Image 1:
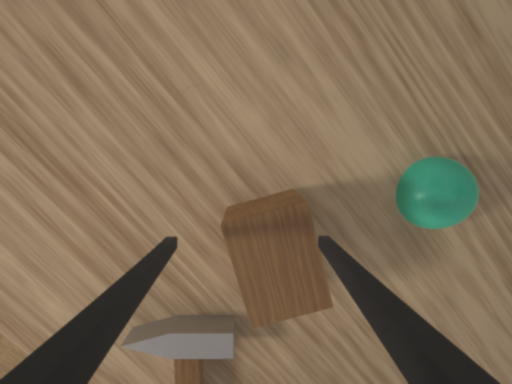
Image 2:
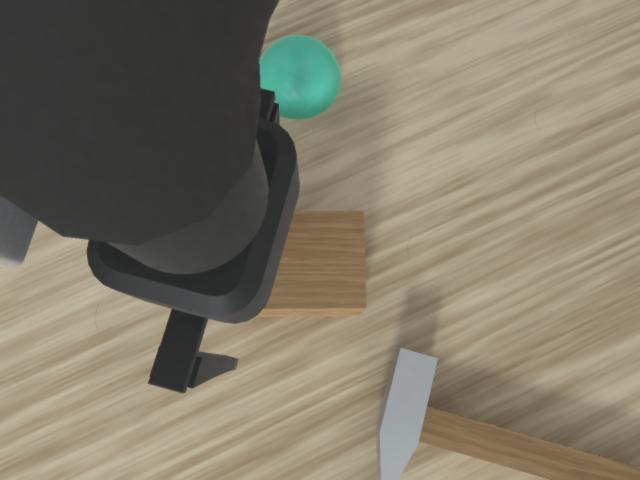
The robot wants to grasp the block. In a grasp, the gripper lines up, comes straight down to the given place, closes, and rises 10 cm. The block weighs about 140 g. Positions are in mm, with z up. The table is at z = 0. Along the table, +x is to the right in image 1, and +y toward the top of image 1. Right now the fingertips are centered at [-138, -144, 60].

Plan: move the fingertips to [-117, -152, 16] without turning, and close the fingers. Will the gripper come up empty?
No.

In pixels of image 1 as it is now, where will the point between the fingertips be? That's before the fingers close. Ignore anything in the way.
[275, 230]

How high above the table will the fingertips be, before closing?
16 mm

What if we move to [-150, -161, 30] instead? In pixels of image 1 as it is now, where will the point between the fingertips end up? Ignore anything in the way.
[232, 248]

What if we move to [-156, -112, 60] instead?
[217, 189]

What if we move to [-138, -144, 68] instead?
[248, 244]

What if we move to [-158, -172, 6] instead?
[224, 250]
